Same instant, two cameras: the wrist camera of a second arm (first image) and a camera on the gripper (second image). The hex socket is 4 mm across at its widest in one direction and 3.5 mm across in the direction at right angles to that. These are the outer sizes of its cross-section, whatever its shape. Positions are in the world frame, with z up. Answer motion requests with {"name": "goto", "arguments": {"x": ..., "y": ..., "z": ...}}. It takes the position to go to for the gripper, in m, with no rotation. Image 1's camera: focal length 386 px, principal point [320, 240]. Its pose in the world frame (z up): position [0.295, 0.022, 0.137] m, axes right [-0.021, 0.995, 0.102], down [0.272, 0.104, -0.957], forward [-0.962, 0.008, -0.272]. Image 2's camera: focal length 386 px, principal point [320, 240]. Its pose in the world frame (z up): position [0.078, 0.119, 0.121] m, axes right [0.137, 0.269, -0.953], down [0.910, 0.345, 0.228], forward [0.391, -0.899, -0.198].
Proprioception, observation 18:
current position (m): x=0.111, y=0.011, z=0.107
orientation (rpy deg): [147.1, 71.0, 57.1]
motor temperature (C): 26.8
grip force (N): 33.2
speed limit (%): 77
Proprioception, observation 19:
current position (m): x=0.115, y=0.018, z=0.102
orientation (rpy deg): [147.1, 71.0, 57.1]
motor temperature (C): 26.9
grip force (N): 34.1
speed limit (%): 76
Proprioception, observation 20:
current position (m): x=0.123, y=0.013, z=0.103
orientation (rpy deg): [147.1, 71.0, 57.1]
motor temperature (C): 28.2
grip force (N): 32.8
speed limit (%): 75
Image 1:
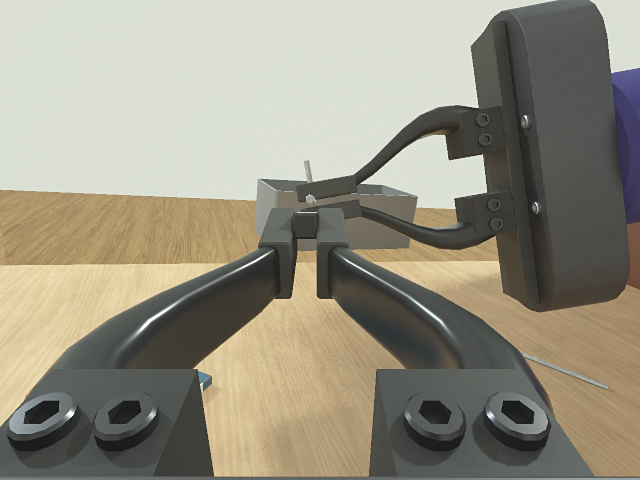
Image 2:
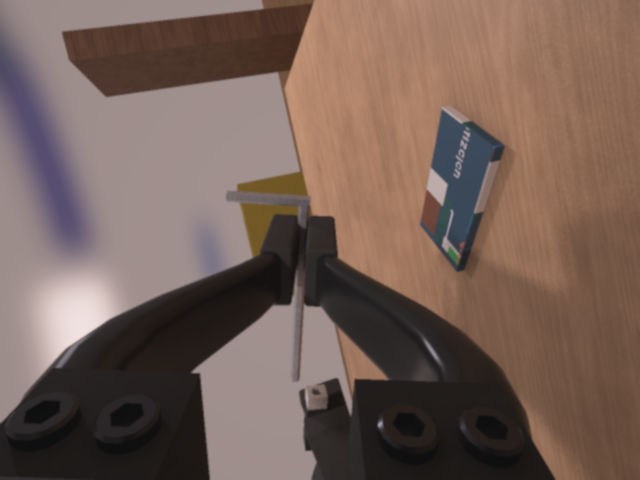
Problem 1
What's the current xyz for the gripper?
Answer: x=0.123, y=0.013, z=0.103
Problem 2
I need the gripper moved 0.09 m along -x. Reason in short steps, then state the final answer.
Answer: Now at x=0.123, y=0.013, z=0.103
Move by x=-0.090, y=0.000, z=0.000
x: 0.123 - 0.090 = 0.033
y: 0.013 + 0.000 = 0.013
z: 0.103 + 0.000 = 0.103
So: {"name": "goto", "arguments": {"x": 0.033, "y": 0.013, "z": 0.103}}
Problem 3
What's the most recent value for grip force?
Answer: 32.8 N
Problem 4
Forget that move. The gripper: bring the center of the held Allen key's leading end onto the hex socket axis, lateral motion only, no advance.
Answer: {"name": "goto", "arguments": {"x": 0.125, "y": 0.013, "z": 0.095}}
